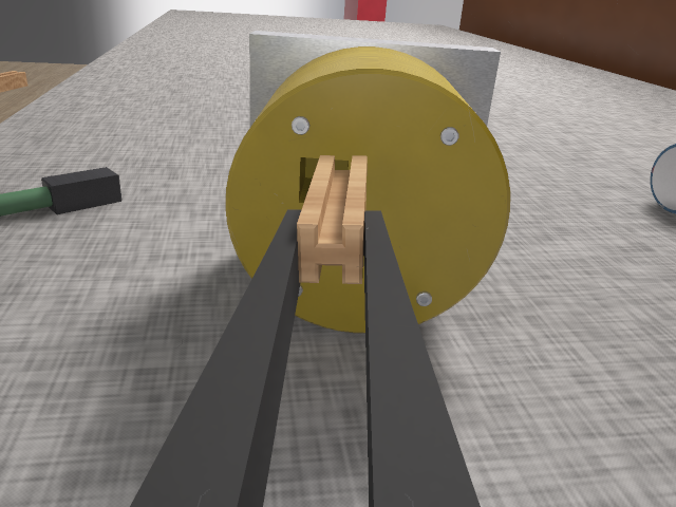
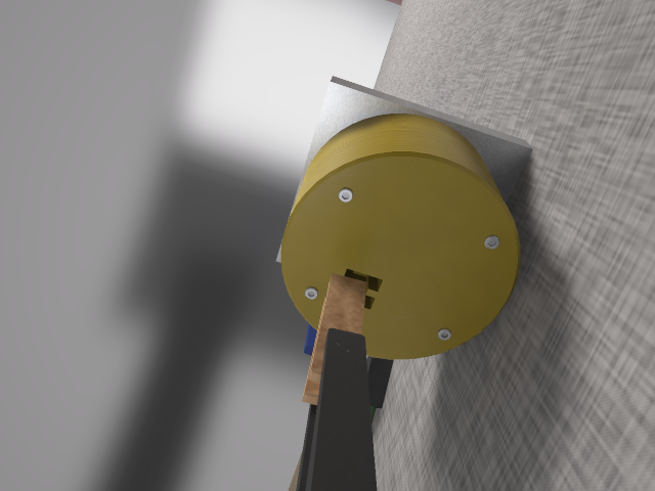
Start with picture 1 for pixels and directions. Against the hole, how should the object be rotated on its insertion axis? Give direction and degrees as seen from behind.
Clockwise 4°
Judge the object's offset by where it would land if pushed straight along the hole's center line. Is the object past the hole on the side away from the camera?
No
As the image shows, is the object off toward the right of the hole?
Yes
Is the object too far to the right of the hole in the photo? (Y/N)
Y
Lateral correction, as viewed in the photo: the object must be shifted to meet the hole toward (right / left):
Left
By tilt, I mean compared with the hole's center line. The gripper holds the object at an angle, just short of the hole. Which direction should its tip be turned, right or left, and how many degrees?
Left, 2 degrees
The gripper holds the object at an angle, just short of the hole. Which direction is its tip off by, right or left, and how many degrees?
Right, 2 degrees
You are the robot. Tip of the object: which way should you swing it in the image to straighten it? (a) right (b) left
b
